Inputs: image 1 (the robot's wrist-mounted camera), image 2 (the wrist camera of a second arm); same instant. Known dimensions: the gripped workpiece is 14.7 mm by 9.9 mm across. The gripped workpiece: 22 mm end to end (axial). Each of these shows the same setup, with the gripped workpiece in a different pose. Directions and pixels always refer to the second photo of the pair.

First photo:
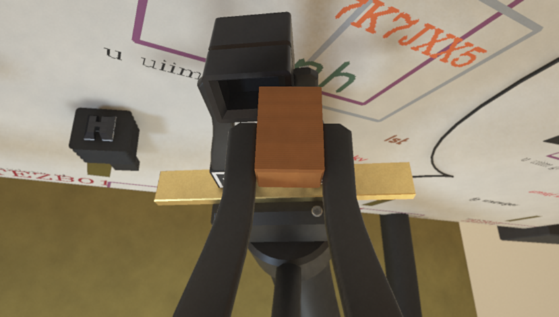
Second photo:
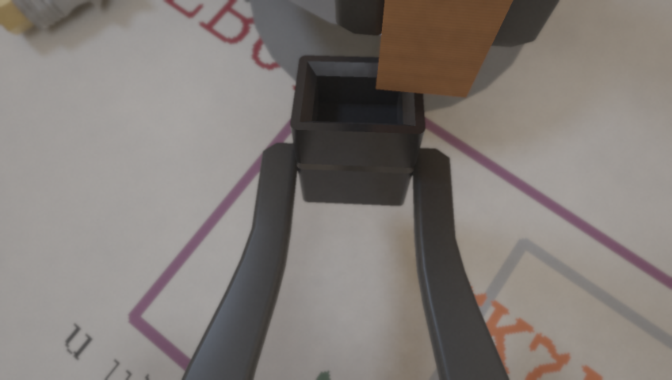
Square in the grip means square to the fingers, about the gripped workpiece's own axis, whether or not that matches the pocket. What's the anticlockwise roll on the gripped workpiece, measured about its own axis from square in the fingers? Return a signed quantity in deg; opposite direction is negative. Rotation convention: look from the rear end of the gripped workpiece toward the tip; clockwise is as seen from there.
0

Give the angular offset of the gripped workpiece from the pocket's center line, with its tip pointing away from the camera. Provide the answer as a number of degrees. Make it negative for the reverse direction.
10

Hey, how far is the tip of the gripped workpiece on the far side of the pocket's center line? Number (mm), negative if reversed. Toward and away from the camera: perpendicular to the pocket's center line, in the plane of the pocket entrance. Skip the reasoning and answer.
3.8

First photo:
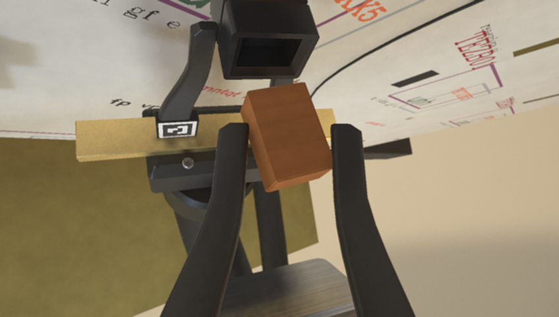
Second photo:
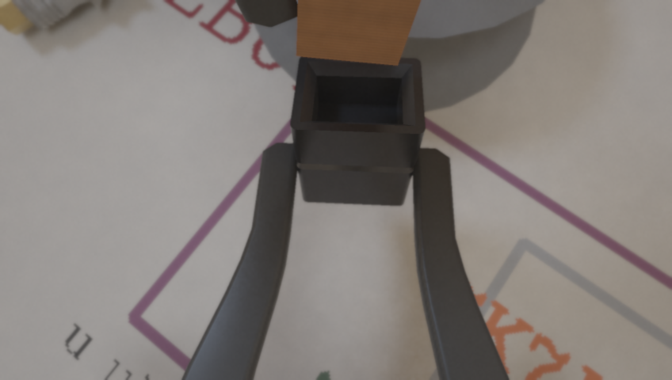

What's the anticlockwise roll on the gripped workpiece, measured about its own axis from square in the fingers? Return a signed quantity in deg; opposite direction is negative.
-17

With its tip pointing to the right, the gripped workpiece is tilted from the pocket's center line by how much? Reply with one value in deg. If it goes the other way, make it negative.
-7

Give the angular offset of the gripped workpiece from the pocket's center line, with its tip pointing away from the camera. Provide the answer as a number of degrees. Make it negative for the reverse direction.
5
